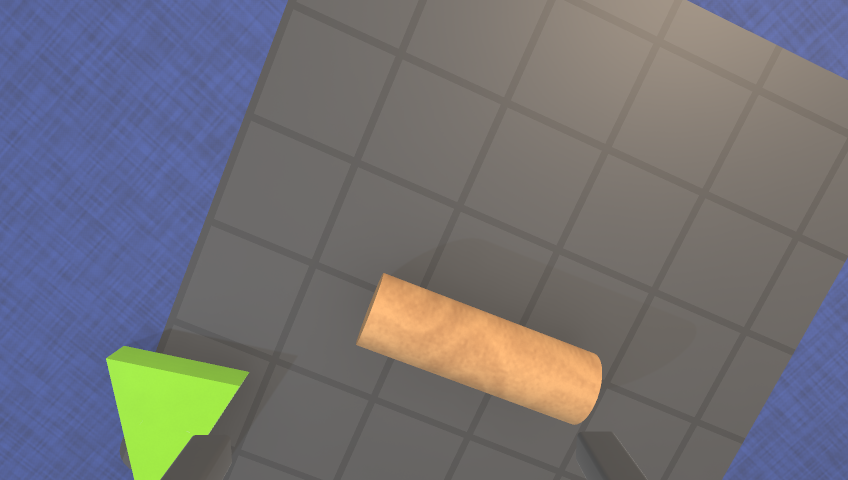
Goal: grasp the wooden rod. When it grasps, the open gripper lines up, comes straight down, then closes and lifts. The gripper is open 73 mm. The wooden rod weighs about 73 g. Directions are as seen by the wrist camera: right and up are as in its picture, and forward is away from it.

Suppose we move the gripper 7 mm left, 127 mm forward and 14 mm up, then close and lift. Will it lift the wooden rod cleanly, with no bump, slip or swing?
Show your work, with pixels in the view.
Open fingertips: (318, 306) and (481, 306)
Their height above the table: 39 mm
Way in: clear.
Between the pads: nothing. They close 4 mm short of it.
Answer: No

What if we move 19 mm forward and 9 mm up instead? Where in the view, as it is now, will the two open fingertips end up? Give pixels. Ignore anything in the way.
(259, 384) and (554, 382)

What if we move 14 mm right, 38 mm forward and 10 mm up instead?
(328, 361) and (586, 360)
